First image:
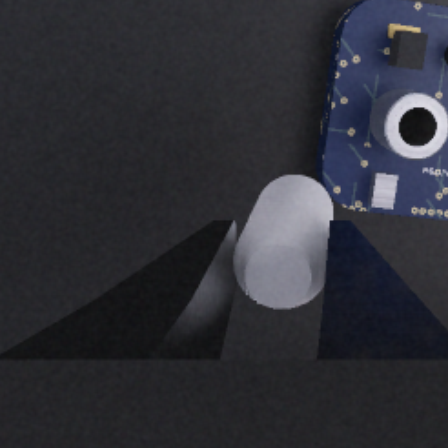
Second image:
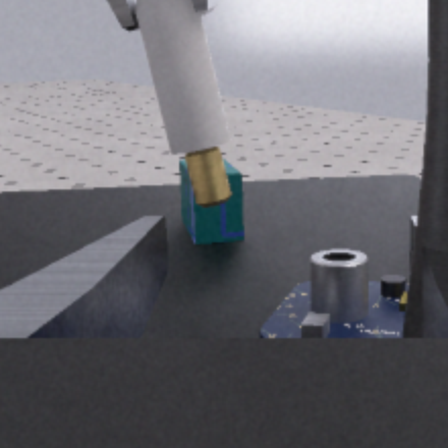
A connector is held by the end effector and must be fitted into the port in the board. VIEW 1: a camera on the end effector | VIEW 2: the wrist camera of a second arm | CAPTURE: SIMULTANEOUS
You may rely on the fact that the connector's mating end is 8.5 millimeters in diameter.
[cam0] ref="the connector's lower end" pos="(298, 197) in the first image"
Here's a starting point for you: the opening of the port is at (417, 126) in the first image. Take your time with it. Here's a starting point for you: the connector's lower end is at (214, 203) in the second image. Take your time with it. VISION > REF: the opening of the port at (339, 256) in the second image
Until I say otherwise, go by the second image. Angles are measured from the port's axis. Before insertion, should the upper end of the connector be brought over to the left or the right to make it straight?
right
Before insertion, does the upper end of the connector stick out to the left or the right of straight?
left
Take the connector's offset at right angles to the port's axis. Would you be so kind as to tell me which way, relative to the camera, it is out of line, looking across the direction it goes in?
Toward the camera
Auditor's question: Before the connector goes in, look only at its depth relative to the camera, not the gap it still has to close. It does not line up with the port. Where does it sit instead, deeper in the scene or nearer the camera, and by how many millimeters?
Nearer the camera, 7.5 mm
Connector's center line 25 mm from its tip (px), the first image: (291, 226)
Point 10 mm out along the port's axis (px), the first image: (430, 132)
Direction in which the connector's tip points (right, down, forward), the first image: [0.00, -0.19, 0.98]
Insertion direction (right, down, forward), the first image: [-0.20, -0.18, 0.96]
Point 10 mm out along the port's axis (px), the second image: (339, 218)
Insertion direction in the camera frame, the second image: [0.01, 0.98, 0.19]
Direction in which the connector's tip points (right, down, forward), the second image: [0.20, 0.96, 0.19]
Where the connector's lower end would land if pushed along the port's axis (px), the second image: (217, 269)
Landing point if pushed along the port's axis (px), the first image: (287, 183)
